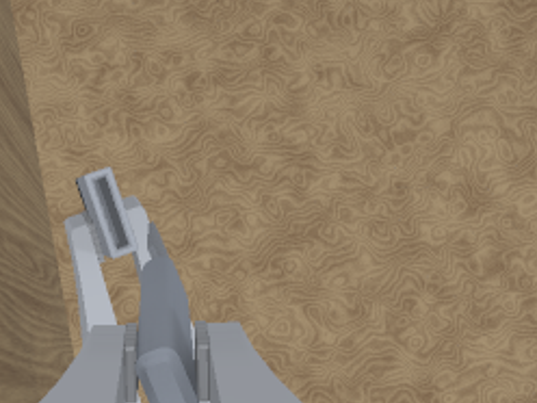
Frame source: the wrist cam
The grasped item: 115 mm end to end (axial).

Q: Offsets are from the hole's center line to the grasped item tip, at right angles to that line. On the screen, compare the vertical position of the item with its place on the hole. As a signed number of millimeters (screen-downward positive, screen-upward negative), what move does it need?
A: -10.6 mm
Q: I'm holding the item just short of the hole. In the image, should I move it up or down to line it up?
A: up
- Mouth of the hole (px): [111, 212]
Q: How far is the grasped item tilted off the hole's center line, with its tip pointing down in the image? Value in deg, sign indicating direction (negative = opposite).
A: -10.8
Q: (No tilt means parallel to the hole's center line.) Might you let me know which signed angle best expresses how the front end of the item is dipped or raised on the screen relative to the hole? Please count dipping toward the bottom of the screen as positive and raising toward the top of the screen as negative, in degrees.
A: -10.8°
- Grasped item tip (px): [164, 248]
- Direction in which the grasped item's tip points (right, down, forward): [0.00, -0.22, 0.98]
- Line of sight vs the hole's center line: 7.4°
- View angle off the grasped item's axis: 12.8°
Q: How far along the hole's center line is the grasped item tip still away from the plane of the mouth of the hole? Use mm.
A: Unclear when looking along the axis: probably 17 to 48 mm. A side view would settle it.
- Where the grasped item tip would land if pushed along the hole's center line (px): [150, 245]
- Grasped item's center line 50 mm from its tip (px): [165, 293]
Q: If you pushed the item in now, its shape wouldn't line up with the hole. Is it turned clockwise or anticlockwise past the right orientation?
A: It's turned anticlockwise past it.
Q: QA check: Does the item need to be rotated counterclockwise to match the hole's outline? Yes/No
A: No
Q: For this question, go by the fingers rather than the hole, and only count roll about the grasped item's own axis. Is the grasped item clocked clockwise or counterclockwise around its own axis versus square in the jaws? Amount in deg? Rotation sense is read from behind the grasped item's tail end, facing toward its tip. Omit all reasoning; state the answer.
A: Counterclockwise, 20.9°
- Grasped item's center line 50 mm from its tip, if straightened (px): [201, 255]
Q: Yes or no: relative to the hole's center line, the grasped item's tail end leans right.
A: No
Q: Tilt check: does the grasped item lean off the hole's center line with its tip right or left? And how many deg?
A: Right, 10.1°
